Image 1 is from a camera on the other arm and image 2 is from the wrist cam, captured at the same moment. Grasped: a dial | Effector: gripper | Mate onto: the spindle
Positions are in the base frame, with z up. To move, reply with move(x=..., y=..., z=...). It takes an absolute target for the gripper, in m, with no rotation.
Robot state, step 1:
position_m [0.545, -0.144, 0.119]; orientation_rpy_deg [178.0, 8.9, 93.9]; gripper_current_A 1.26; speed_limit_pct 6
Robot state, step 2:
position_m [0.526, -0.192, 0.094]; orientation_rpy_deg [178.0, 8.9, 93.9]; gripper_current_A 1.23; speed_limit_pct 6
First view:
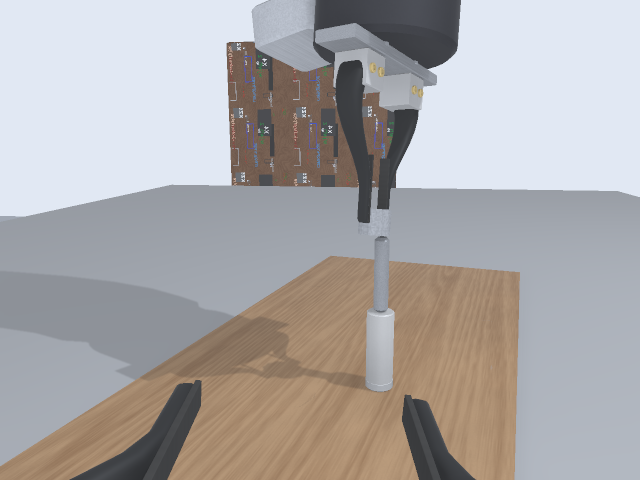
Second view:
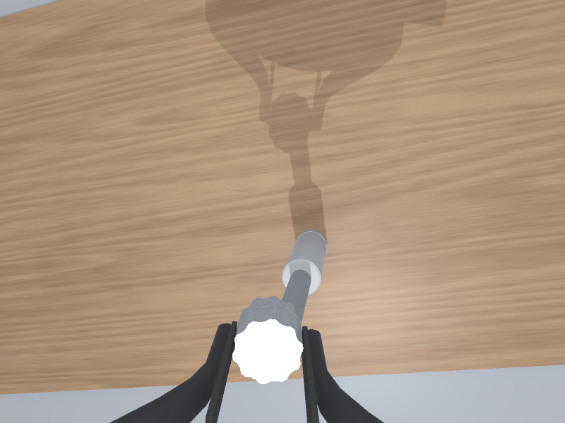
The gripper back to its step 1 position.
move(x=0.545, y=-0.144, z=0.119)
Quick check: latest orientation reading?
[178.0, 8.9, 93.9]
